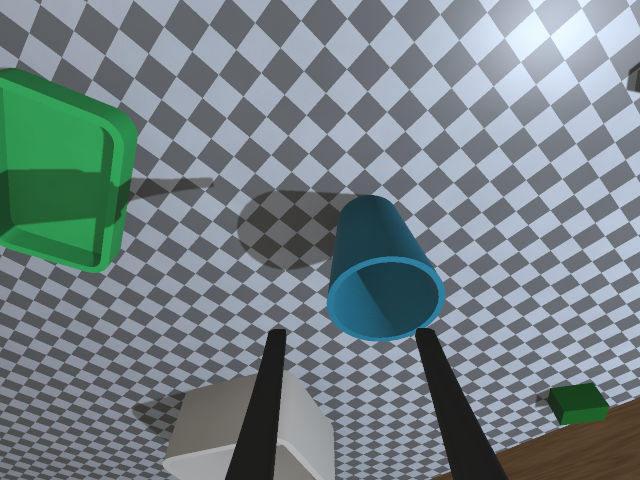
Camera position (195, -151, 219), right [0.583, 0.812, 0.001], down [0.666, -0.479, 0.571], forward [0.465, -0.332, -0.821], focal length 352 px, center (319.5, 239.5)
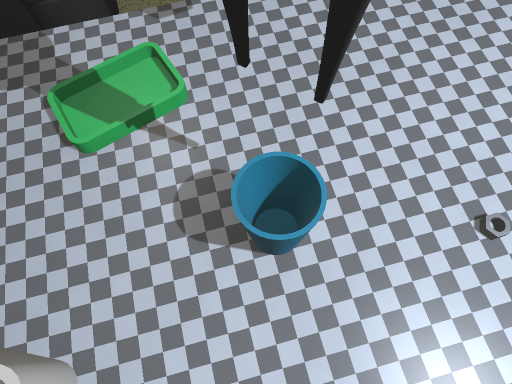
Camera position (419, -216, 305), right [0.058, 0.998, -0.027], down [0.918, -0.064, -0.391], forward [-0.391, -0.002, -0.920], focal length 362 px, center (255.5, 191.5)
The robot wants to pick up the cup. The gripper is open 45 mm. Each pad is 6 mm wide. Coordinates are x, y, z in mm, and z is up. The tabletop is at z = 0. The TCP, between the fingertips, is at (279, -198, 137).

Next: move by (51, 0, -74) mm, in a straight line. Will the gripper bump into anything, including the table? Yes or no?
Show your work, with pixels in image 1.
Path of the gripper's tip: (350, 332) to (389, 281)
Height above the table: 137 mm to 64 mm
After 67 mm, a finger hits the cup at (332, 287).
Answer: Yes

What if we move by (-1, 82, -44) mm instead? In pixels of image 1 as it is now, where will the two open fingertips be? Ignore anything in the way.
(464, 151) and (585, 150)

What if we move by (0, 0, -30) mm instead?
(291, 276) and (399, 275)
